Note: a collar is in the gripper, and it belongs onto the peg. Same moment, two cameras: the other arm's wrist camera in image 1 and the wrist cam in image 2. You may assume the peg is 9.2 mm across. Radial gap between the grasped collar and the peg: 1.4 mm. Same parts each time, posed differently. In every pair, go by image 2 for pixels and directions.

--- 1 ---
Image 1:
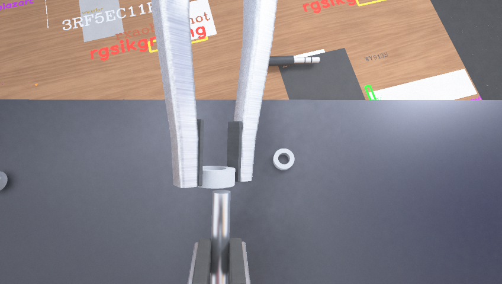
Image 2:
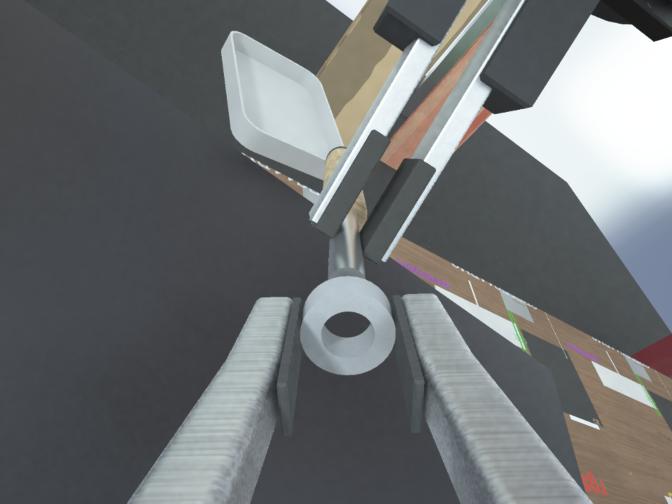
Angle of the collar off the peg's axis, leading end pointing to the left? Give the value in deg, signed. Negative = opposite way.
0
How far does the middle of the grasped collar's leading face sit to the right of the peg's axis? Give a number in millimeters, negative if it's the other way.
-0.3
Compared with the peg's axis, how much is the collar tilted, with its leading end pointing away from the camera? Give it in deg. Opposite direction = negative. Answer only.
0
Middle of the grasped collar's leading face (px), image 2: (347, 316)
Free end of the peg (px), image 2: (347, 285)
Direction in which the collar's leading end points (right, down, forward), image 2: [0.00, -0.37, 0.93]

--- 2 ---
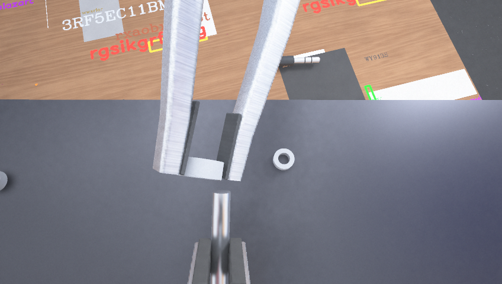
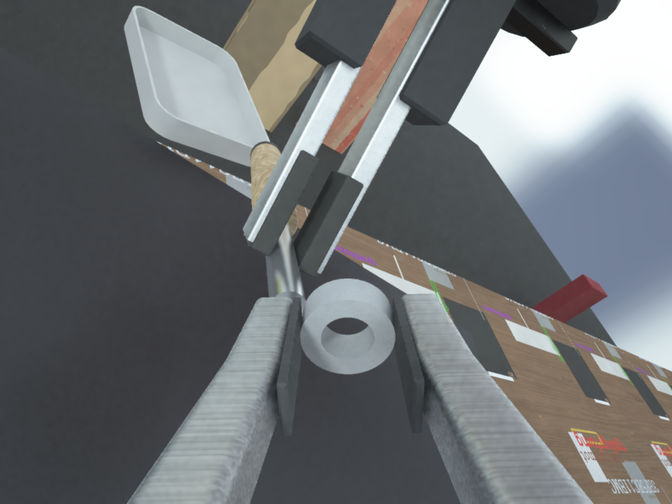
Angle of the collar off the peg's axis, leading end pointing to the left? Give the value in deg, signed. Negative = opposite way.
-11
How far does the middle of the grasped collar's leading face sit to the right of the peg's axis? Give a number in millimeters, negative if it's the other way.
13.5
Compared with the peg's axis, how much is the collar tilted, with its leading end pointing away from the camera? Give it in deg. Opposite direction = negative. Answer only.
-2
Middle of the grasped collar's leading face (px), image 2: (347, 315)
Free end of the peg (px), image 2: (288, 307)
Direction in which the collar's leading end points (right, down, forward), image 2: [0.01, -0.49, 0.87]

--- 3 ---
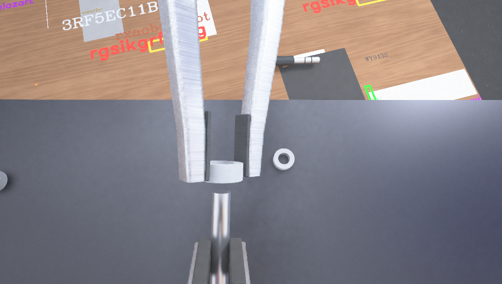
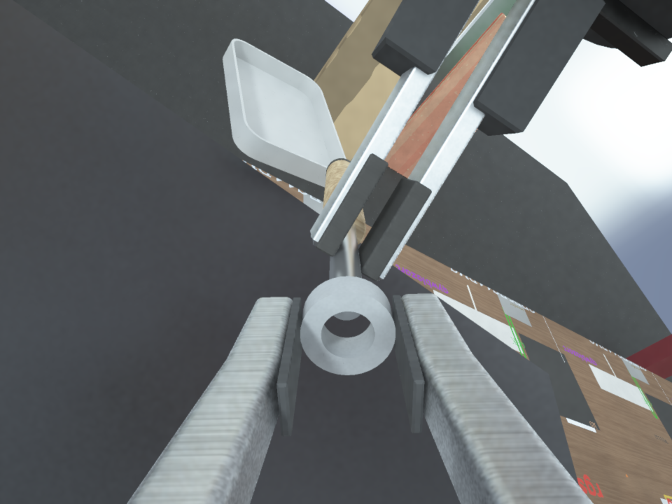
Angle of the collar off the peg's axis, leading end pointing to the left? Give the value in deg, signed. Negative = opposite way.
0
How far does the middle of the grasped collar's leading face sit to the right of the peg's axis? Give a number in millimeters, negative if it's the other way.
0.0
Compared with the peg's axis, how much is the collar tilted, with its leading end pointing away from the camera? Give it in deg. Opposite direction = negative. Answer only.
0
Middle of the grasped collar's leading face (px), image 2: (347, 316)
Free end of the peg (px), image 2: (346, 304)
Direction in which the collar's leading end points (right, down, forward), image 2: [0.00, -0.37, 0.93]

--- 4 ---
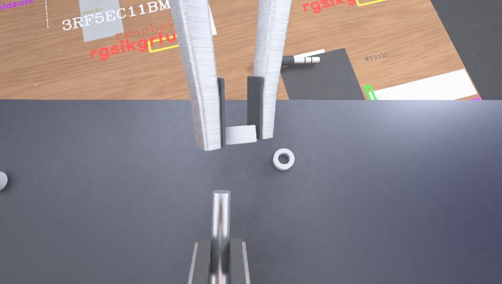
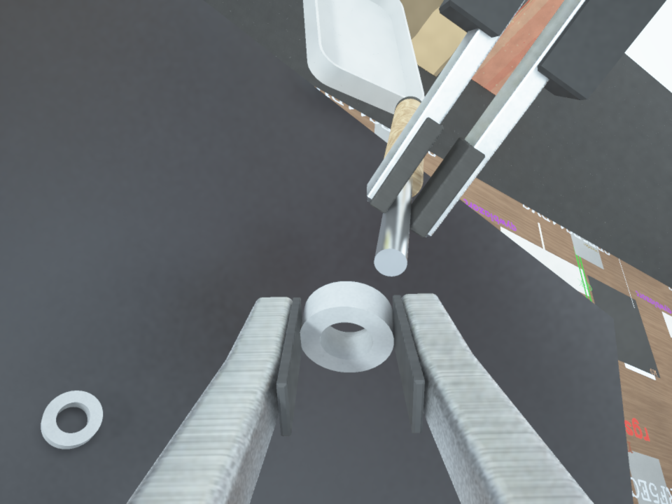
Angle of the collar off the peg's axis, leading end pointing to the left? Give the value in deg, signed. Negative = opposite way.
6
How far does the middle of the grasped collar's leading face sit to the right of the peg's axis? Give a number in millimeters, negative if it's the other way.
-8.3
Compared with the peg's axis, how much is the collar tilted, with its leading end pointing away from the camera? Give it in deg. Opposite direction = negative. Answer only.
-4
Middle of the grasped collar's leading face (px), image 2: (348, 314)
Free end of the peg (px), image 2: (390, 262)
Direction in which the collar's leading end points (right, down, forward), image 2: [0.07, -0.59, 0.80]

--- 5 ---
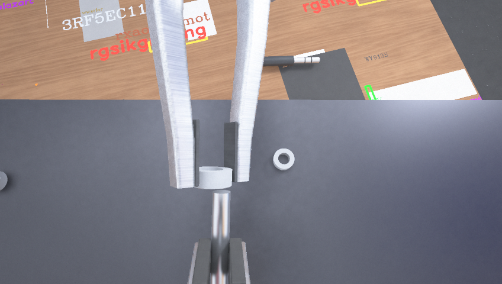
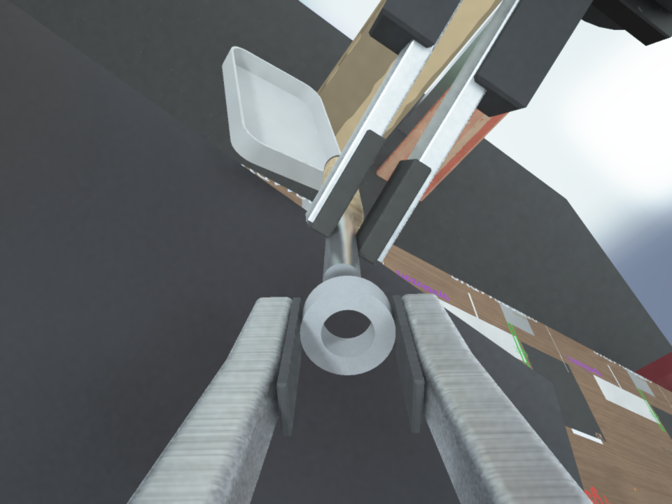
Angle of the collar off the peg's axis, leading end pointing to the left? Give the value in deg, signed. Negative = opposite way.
0
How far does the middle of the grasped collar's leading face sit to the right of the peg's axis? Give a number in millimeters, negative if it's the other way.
0.9
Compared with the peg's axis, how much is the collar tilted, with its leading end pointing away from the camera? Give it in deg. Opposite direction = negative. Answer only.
0
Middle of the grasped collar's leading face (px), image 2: (347, 316)
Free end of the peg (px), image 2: (342, 281)
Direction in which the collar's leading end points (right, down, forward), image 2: [0.00, -0.33, 0.94]
